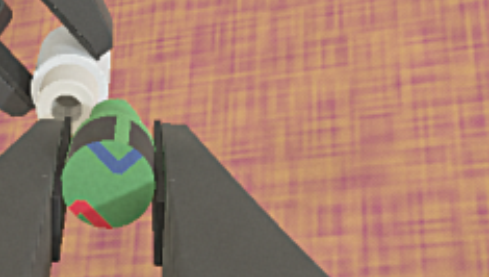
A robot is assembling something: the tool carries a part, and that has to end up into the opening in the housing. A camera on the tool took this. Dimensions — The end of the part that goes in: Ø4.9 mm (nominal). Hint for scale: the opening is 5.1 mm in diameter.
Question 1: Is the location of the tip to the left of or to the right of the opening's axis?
Right

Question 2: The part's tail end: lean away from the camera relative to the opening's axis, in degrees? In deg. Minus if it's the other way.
-6.4

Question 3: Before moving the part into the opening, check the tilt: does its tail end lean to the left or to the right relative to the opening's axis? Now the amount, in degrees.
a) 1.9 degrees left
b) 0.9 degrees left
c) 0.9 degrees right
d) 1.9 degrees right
a

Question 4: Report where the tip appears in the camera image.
(117, 112)

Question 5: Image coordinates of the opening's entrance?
(66, 109)

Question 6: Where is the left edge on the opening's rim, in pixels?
(50, 107)

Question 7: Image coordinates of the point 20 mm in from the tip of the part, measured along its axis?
(112, 153)

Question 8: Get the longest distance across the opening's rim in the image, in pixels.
32 px

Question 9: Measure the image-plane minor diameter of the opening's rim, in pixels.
29 px

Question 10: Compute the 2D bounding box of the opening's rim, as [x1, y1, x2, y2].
[50, 94, 82, 124]

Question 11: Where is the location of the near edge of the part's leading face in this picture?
(119, 98)

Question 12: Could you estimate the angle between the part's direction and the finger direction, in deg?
6.5 degrees

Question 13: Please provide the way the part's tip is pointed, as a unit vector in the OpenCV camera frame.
[0.02, -0.30, 0.96]

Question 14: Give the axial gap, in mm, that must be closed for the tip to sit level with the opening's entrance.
1.0 mm

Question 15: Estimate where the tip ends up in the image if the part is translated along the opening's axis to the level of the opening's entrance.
(117, 110)
